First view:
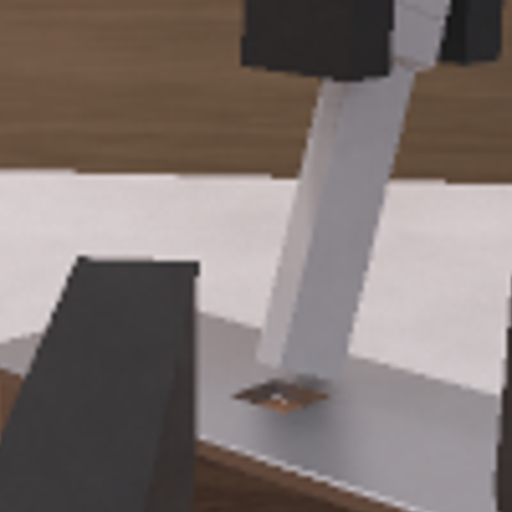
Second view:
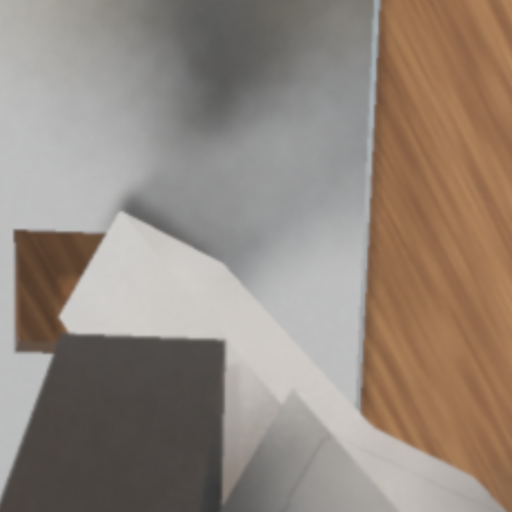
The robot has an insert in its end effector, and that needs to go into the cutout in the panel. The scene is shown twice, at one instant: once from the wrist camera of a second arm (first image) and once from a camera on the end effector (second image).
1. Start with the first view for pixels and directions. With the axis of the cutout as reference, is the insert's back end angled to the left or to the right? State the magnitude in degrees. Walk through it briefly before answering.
Tip at (297,370)
30 mm back along its center line: (346,165)
If it were straight, that would be at (305,163)
The difference has a component of 42.8 px to the right
At about 7.15 px/mm, that's 42.8 / 7.15 = 6.0 mm
Its back end leans asin(6.0 / 30) = 12° that way, so its tip points to the left
Answer: right, 12°
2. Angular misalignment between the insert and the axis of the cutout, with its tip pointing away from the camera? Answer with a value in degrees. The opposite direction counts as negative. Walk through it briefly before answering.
If it were straight, the insert would be seen about 71° from end-on
It's seen about 86° from end-on
Its back end leans 86 - 71 = 15° further from the camera, so its tip points nearer to the camera
Answer: -15
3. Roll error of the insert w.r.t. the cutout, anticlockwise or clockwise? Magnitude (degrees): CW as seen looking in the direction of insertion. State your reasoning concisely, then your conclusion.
Across its tip, its midline runs from (267,364) to (327,377)
Matched to the cutout, that would run from (277,367) to (316,373)
So it's rolled about 30° clockwise
Answer: clockwise, 30°
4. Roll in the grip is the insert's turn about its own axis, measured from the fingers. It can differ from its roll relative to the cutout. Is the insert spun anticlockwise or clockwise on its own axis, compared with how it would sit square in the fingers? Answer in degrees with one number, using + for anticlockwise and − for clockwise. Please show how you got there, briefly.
Across its tip, its midline runs from (267,364) to (327,377)
Square in the fingers, that would run from (277,367) to (316,373)
So it's rolled about 30° clockwise
Answer: -30
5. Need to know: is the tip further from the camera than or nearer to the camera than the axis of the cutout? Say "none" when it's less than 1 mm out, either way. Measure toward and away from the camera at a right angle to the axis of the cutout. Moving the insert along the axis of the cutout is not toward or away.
further
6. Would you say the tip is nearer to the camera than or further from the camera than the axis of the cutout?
further
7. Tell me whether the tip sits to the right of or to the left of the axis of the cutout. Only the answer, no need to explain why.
right
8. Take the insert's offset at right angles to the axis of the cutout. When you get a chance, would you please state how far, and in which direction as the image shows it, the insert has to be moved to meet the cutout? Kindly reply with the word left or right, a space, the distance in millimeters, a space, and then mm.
left 2.3 mm
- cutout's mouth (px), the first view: (280,396)
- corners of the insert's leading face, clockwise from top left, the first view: (255,359), (314,372), (340,382), (279,369)
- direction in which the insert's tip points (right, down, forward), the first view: [-0.24, 0.97, 0.00]
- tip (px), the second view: (141,289)
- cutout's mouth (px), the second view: (79,293)
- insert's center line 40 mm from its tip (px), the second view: (295,487)
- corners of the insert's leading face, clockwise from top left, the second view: (120,210), (222,263), (162,366), (59,316)
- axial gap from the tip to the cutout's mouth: 2.2 mm
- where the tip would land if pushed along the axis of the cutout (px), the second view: (144,281)
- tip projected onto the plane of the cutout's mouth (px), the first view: (296,385)
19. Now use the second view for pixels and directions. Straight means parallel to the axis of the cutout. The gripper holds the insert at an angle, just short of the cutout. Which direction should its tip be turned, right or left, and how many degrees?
Right, 18 degrees
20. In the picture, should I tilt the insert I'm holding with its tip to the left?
No
